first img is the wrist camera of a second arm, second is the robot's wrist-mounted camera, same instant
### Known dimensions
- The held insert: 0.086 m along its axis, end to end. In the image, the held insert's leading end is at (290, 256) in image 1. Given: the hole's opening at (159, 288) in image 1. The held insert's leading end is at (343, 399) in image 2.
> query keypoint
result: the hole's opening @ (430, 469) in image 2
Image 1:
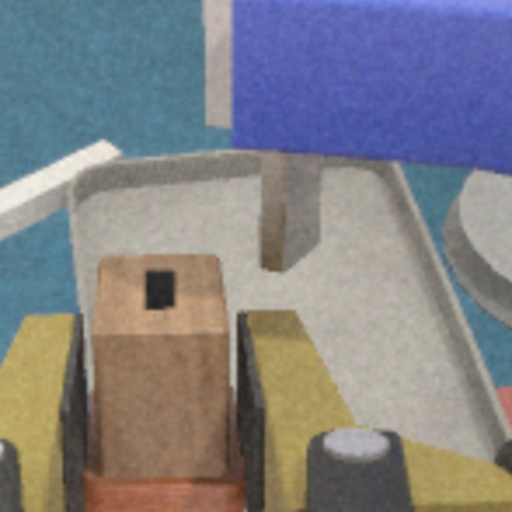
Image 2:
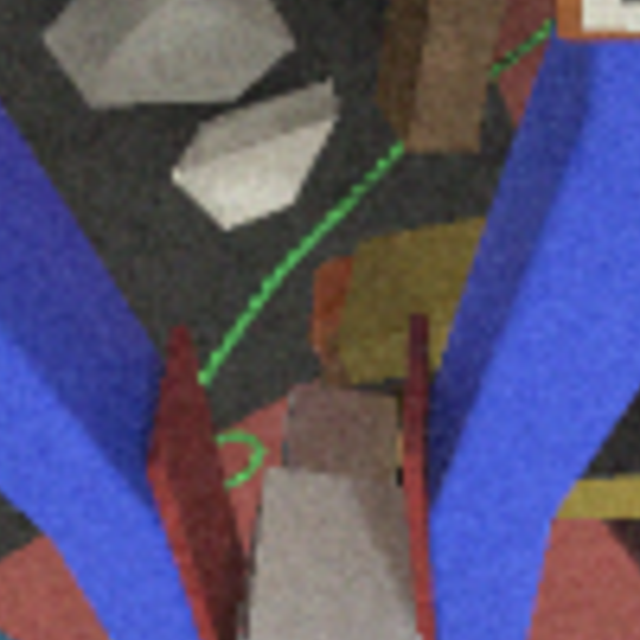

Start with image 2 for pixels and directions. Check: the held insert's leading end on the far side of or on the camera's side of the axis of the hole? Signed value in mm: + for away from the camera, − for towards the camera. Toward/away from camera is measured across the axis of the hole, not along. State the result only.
-10.6

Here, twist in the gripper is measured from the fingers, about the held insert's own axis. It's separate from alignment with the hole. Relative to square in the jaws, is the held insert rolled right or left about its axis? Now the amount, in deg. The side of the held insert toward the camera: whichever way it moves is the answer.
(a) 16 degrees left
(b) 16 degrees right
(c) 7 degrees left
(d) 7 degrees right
b

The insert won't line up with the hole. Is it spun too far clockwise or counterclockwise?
It's spun 29° too far clockwise.

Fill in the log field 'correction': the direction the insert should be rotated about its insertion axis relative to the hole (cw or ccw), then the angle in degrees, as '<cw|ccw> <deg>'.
ccw 29

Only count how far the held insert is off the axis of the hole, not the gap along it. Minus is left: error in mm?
-7.9 mm

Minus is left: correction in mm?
7.9 mm
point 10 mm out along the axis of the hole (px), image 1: (157, 186)
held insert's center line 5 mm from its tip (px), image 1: (291, 206)
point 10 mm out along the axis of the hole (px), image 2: (427, 555)
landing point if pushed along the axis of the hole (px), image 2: (344, 387)
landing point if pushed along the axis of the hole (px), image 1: (290, 270)

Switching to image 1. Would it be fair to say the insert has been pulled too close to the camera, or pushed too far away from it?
pushed
